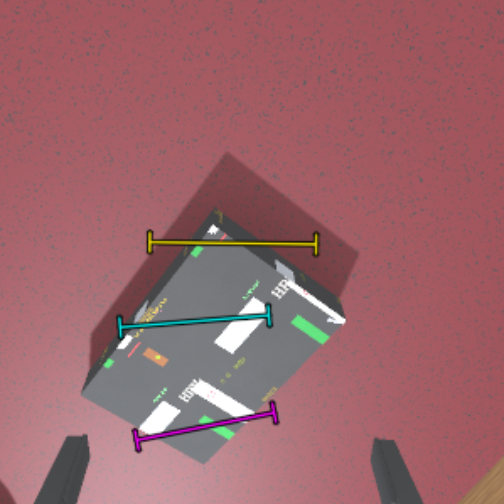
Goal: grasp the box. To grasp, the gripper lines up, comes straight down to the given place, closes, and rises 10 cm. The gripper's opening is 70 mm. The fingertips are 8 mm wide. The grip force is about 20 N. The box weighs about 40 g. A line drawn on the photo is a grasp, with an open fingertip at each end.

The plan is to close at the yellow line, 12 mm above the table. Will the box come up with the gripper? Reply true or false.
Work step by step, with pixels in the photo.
Open fingertips: [149, 242] and [316, 244]
Way in: clear.
The fingers overlap it by 9 mm from their tips.
They meet a corner or a slope.
That's too steep for friction to hold.
Answer: false
